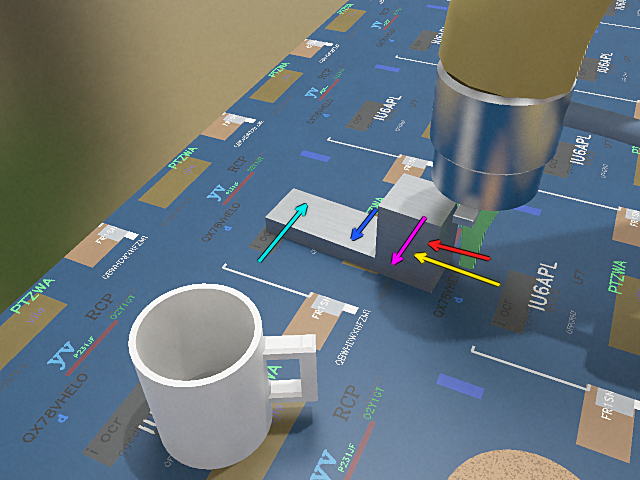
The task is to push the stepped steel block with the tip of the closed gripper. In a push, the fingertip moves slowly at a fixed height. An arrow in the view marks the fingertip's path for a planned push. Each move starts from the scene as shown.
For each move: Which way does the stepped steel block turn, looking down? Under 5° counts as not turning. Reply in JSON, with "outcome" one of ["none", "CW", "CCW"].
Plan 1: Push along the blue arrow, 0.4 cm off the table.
{"outcome": "CCW"}
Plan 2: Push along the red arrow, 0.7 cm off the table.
{"outcome": "CCW"}
